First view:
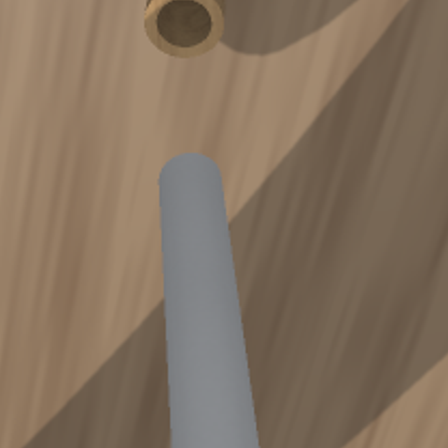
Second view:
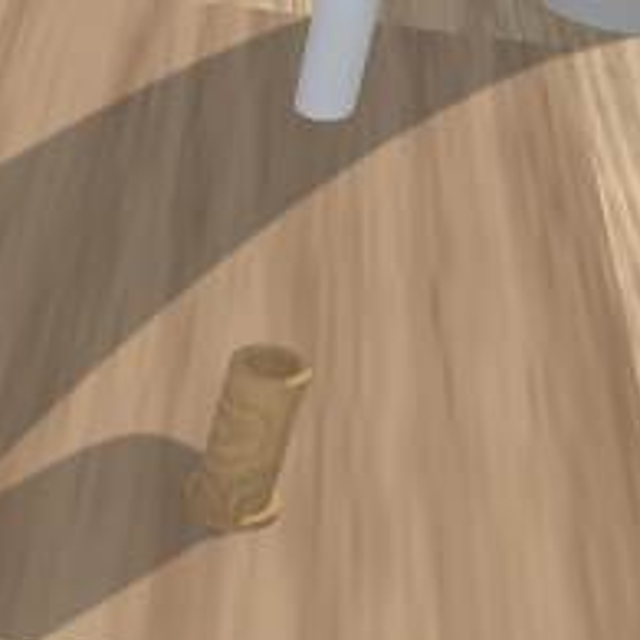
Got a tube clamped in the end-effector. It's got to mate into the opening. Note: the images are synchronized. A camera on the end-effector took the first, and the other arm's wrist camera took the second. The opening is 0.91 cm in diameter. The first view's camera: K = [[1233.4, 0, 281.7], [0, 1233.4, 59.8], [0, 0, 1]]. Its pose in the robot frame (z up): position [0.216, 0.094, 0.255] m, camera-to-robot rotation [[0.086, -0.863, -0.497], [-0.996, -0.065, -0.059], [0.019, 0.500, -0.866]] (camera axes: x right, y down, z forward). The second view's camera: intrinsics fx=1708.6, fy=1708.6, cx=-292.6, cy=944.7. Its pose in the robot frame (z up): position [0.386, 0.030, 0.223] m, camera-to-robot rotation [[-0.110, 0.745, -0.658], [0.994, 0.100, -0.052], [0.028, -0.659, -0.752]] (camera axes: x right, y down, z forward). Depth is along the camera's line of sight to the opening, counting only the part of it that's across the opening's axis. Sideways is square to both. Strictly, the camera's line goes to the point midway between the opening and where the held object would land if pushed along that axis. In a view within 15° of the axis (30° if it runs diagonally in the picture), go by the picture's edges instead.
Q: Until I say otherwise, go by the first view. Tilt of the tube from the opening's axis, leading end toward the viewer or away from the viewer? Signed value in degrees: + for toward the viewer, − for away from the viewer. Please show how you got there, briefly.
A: If it were straight, the tube would be seen about 36° from end-on
It's seen about 30° from end-on
Its back end leans 36 - 30 = 6° toward the viewer, so its leading end points away from the viewer
Answer: -6

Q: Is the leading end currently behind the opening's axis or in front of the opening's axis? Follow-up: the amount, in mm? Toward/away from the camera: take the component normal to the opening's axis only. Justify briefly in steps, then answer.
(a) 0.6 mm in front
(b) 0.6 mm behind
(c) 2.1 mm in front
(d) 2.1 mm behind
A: The first view: leading end at [190, 180], opening at [184, 23]
The second view: leading end at [324, 105], opening at [271, 364]
Let g be the gap along the axis, d the offset away from the first view's camera, and s the offset to the right in the first view
s ≈ 3.0 mm
In the first view it looks 21.3 mm out along the axis: 0.48 g + 0.88 d - 0.01 s = 21.3
In the second view it looks 36.4 mm out along the axis: 0.88 g + 0.46 d - 0.1 s = 36.4
Solving: g = 40.6 mm, d = 2.1 mm
Answer: d
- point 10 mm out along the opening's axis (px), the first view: [180, 53]
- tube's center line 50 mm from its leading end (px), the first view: [213, 431]
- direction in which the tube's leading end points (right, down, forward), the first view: [-0.11, -0.42, 0.90]
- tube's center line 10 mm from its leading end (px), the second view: [339, 36]
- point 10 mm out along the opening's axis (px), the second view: [288, 307]
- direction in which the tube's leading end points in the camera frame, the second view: [0.07, 0.59, 0.81]
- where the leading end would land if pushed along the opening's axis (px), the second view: [251, 354]
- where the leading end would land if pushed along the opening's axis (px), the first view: [201, 37]

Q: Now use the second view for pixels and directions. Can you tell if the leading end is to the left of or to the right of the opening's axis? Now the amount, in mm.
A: left, 3.5 mm

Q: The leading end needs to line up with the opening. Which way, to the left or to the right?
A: right
